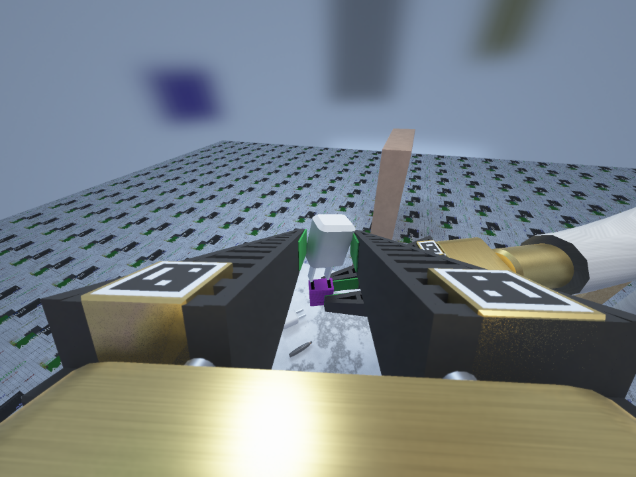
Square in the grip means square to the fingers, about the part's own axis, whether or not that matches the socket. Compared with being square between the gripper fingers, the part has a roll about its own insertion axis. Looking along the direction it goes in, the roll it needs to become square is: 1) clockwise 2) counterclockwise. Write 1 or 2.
1
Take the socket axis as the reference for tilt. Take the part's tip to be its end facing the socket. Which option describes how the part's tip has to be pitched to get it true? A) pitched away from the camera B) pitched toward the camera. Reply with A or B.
A
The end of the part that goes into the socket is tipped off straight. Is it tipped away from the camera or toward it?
toward
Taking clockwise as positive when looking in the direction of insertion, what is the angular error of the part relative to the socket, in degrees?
-13°
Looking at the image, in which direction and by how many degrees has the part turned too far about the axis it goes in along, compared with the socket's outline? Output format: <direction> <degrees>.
counterclockwise 13
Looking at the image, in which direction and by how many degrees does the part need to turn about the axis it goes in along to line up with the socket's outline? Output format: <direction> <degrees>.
clockwise 13
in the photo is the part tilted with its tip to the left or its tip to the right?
left
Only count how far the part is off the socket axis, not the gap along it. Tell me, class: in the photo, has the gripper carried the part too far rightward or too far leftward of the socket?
It has carried it too far leftward.
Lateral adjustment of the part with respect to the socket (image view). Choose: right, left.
Right
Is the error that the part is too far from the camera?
No
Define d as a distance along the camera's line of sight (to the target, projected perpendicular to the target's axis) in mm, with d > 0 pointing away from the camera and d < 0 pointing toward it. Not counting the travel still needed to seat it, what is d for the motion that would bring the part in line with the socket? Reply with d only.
1.7
